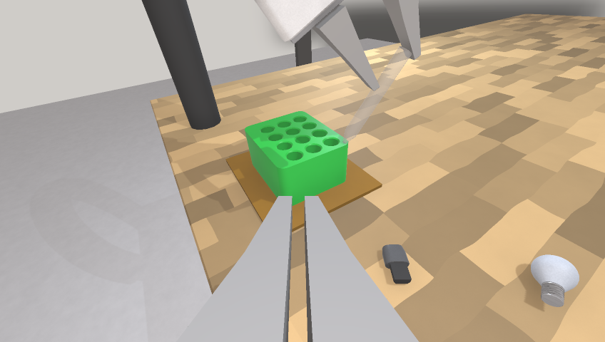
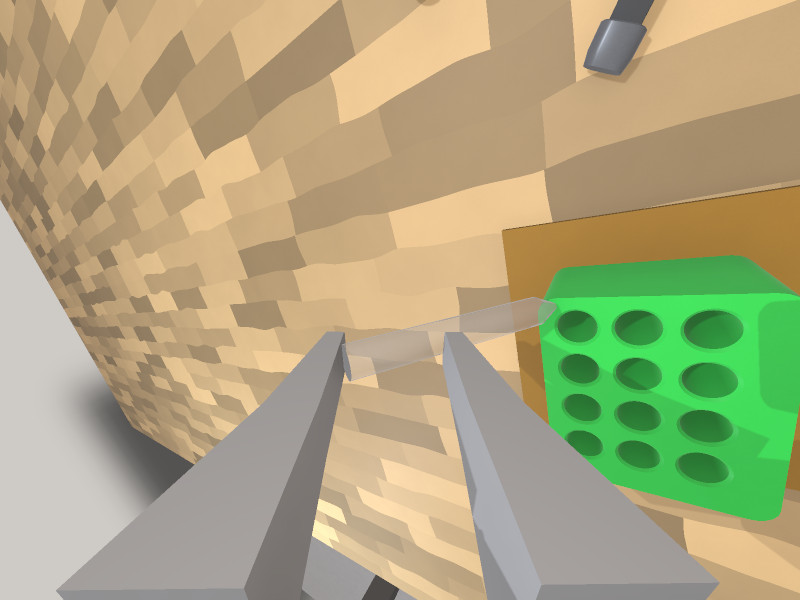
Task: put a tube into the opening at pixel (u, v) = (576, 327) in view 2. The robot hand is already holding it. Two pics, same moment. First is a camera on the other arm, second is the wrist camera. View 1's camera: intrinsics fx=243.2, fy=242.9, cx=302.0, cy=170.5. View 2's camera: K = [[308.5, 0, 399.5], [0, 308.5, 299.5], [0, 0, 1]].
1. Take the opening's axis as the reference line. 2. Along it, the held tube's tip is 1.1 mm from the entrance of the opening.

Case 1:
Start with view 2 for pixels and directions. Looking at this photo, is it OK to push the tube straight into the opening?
No. Tilt the tube's tail end 33.3° to the right, pivoting on its tip. Shift the tube 12.0 mm to the right and 8.9 mm away from the viewer. Then guide it straight in.
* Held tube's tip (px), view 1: (344, 142)
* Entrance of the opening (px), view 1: (331, 141)
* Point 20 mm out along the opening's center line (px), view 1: (331, 125)
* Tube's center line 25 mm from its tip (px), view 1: (357, 123)
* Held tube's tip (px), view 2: (553, 306)
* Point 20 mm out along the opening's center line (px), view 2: (572, 347)
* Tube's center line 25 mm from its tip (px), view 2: (514, 316)
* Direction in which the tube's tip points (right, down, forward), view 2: [0.91, -0.19, 0.38]
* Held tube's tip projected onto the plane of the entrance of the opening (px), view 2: (554, 305)
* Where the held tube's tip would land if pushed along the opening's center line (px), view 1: (344, 143)

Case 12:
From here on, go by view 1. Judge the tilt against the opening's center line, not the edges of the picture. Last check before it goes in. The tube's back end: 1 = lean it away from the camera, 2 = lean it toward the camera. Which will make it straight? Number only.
2
